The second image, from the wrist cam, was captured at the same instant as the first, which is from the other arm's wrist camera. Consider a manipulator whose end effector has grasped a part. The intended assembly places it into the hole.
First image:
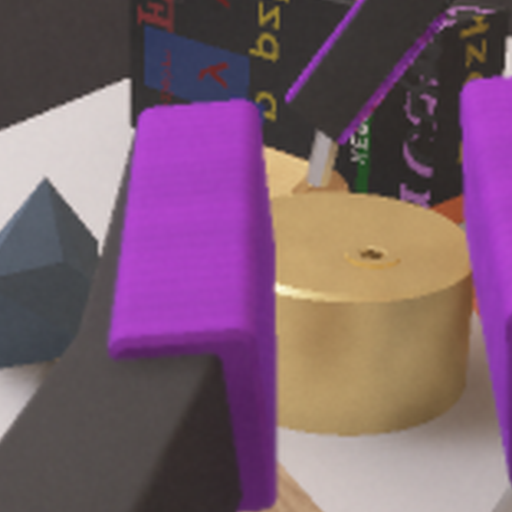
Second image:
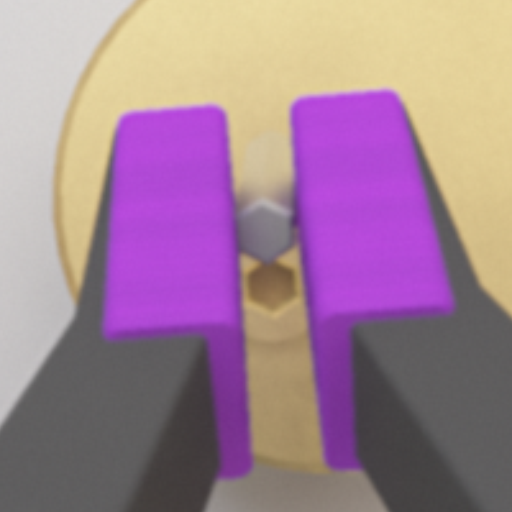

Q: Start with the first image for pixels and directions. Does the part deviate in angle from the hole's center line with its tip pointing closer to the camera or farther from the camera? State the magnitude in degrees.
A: farther, 6 degrees
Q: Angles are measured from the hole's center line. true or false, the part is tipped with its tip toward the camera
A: false
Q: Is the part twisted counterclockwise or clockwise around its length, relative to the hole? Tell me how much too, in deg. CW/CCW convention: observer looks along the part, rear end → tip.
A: 0 degrees
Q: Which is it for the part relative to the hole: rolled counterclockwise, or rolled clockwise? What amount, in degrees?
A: 0 degrees
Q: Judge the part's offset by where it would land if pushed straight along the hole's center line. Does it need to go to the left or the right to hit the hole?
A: right
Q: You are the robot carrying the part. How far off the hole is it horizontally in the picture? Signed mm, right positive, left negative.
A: -13 mm
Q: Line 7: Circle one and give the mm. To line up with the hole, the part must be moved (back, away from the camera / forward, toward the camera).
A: Forward, toward the camera, 5 mm
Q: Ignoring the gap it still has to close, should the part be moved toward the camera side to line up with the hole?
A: Yes
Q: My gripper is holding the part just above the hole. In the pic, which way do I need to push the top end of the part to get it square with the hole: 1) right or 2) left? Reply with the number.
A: 2
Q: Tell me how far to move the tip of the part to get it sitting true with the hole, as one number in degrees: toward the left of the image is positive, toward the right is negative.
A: -10°
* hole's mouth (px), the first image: (372, 252)
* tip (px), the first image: (316, 182)
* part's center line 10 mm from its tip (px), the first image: (326, 142)
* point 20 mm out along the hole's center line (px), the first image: (378, 167)
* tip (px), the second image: (271, 154)
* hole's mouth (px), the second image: (271, 285)
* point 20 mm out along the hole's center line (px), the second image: (274, 301)
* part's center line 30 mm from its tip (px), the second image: (264, 225)
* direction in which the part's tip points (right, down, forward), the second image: [0.09, -0.24, 0.97]
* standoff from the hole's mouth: 14 mm
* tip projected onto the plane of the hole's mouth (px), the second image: (270, 156)
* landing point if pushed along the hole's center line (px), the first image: (313, 241)
